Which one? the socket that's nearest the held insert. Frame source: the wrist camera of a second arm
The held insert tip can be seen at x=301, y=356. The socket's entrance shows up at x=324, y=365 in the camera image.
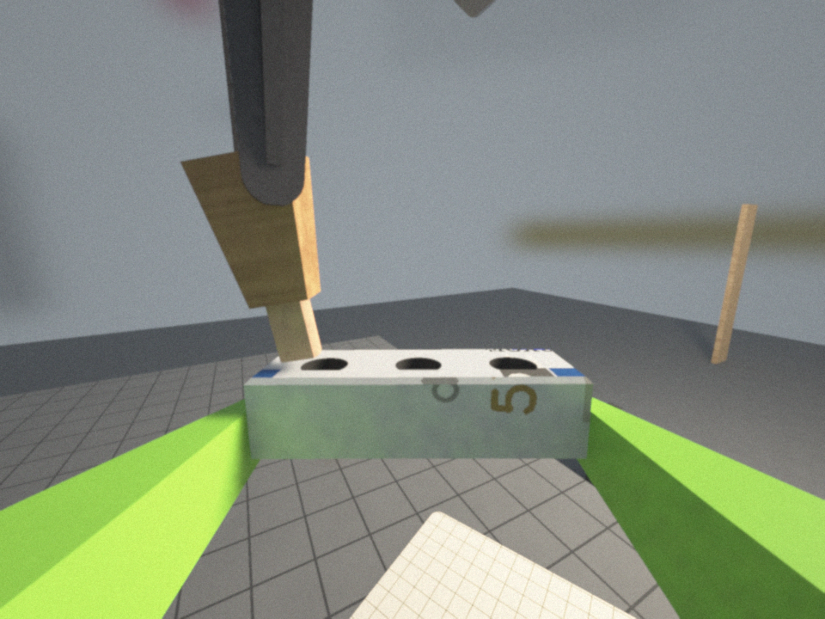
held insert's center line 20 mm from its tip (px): x=283, y=286
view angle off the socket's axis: 71 deg
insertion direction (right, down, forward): [0.01, 0.98, 0.18]
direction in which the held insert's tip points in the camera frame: [0.16, 0.96, 0.24]
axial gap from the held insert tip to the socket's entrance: 3.1 mm
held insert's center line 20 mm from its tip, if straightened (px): x=296, y=285
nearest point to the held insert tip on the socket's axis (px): x=324, y=354
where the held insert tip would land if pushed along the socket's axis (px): x=302, y=366
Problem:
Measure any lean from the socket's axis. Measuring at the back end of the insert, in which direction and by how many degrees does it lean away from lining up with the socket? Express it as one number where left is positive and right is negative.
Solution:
+9°
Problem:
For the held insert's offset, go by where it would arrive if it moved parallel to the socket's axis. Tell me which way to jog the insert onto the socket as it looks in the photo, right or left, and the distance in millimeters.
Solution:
Right, 6.1 millimeters
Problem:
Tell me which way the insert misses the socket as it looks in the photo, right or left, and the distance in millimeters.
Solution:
Left, 6.1 millimeters
